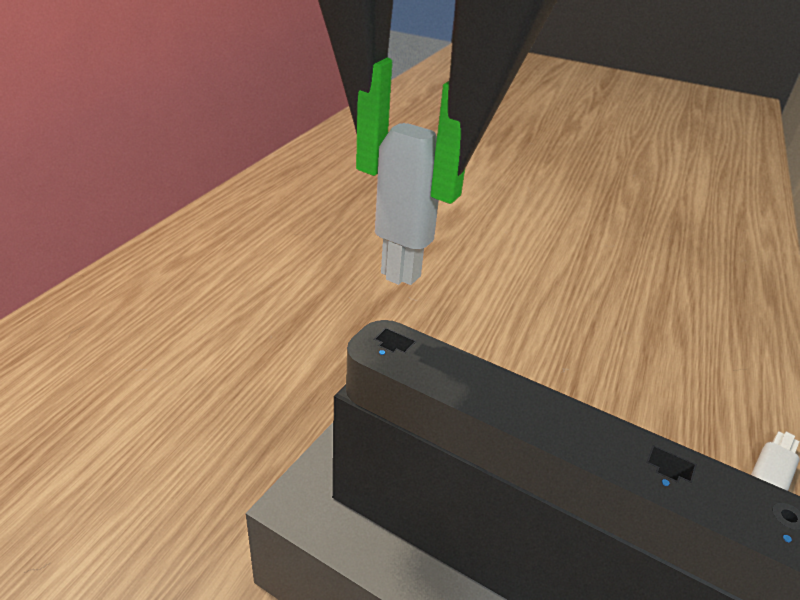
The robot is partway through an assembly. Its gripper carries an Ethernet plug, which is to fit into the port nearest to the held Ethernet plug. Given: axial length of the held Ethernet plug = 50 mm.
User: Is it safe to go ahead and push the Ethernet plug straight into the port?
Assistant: Yes. It's lined up and straight, so slide it straight in.
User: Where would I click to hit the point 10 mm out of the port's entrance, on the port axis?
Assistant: (396, 318)
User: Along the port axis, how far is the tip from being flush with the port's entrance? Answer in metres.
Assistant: 0.028 m
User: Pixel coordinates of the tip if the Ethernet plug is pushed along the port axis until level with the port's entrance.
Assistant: (395, 340)
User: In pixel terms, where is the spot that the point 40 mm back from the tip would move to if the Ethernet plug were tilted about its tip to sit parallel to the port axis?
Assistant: (410, 162)
